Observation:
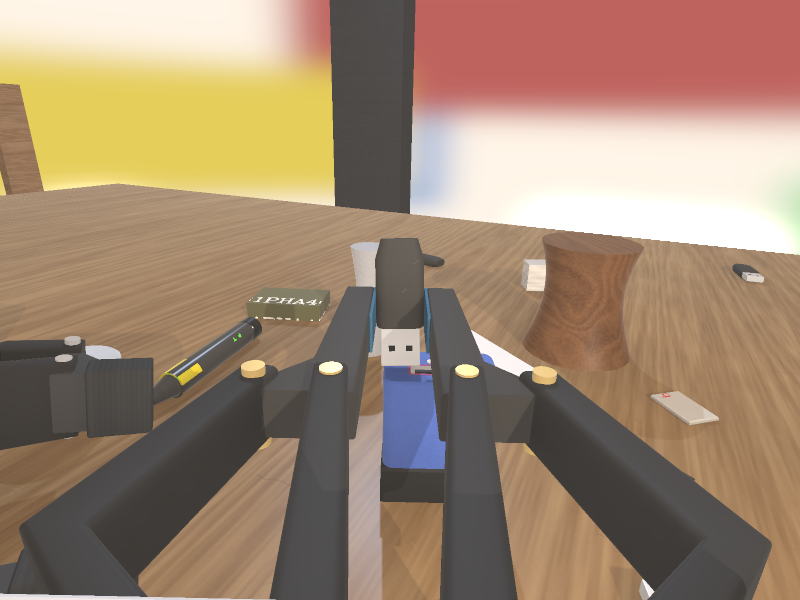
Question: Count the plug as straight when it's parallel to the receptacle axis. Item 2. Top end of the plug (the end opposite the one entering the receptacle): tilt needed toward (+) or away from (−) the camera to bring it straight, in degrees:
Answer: 10.5°
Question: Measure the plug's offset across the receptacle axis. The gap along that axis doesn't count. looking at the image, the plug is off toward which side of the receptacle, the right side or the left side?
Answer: the left side
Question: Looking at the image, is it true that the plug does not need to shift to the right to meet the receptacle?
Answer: No
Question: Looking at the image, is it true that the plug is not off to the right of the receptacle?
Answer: Yes
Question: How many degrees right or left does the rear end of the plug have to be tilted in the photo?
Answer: 2.3° right.
